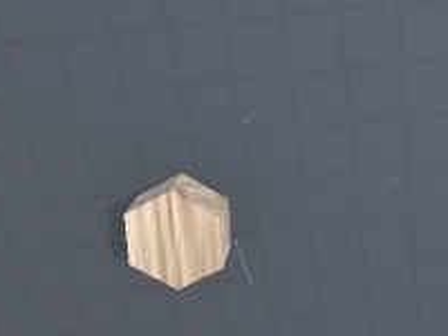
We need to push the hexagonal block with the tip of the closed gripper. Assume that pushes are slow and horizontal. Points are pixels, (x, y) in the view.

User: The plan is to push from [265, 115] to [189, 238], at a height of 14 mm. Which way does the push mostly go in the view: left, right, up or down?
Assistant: down

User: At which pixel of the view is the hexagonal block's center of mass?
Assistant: [179, 231]

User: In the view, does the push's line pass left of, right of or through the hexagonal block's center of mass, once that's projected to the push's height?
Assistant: Right of it

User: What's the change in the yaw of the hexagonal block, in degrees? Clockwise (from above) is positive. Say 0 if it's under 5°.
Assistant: 27
